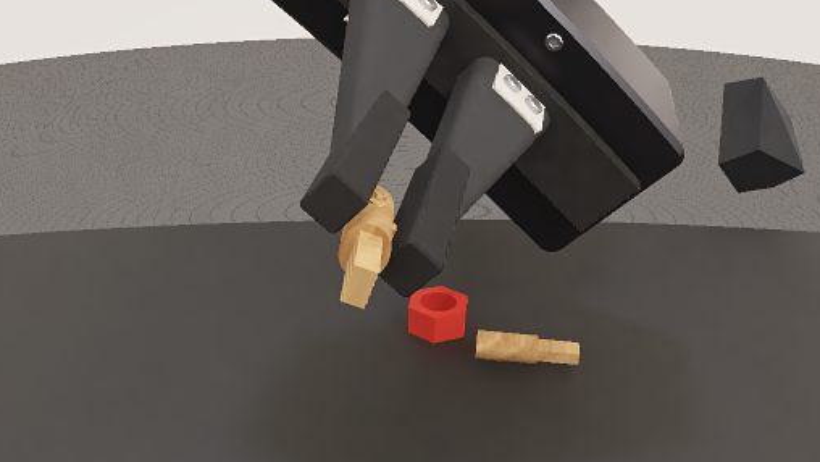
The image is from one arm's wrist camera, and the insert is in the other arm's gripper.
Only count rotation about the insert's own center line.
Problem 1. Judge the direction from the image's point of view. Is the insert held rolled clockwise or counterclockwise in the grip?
Counterclockwise
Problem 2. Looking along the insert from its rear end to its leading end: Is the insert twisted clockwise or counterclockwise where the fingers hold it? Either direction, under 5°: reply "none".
Clockwise
